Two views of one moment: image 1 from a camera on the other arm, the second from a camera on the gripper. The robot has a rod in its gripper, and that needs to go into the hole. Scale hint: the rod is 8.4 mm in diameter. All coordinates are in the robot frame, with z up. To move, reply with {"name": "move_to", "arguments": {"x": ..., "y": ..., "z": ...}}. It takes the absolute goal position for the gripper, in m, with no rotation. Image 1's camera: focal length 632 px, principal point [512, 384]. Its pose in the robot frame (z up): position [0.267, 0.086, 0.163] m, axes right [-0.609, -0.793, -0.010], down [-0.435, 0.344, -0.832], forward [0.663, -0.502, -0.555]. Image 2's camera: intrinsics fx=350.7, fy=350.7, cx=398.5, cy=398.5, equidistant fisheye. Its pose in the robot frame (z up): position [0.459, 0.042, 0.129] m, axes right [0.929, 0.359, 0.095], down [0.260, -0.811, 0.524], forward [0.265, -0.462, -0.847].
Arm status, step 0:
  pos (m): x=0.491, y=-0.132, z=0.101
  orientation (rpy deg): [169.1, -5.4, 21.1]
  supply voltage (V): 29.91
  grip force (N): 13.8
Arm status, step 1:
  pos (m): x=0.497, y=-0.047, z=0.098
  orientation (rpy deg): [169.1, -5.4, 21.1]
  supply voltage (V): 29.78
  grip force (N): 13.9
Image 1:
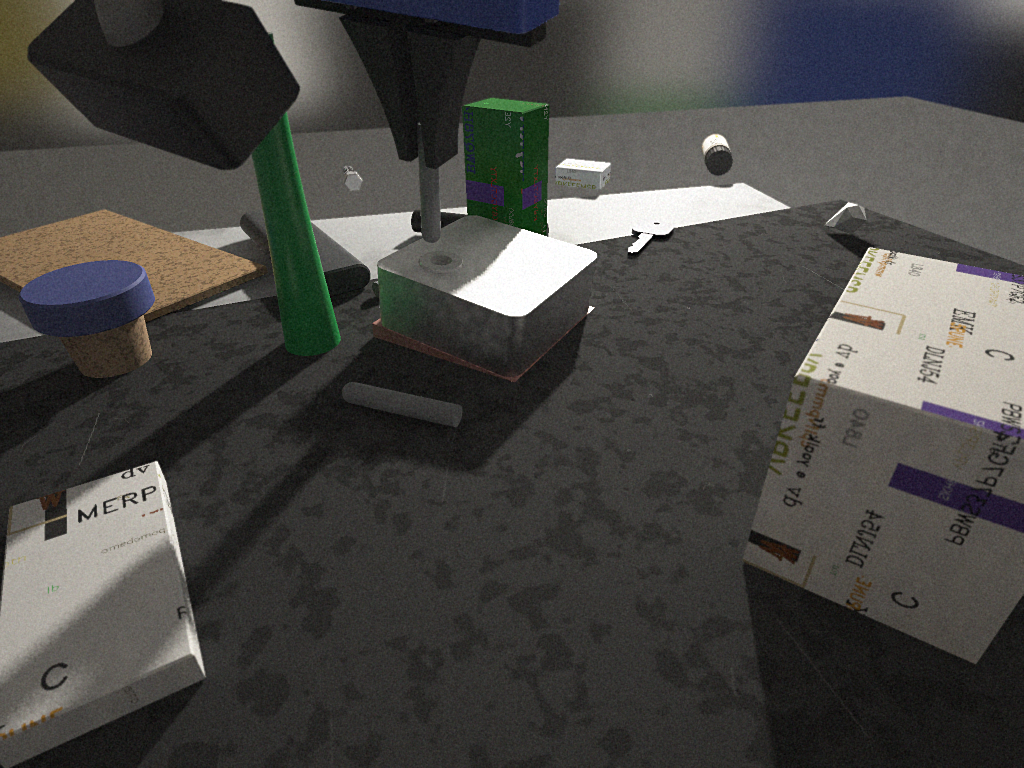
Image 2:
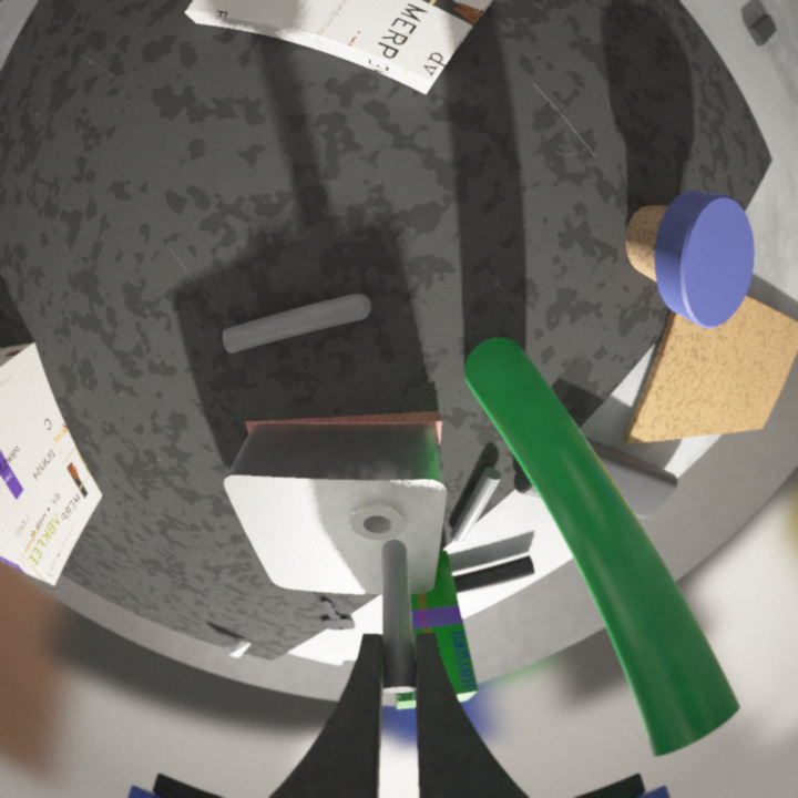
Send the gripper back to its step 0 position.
{"name": "move_to", "arguments": {"x": 0.491, "y": -0.132, "z": 0.101}}

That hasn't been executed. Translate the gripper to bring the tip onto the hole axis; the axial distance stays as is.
{"name": "move_to", "arguments": {"x": 0.492, "y": -0.049, "z": 0.097}}

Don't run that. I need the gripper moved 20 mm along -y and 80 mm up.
{"name": "move_to", "arguments": {"x": 0.497, "y": -0.067, "z": 0.178}}

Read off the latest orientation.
[169.1, -5.4, 21.1]
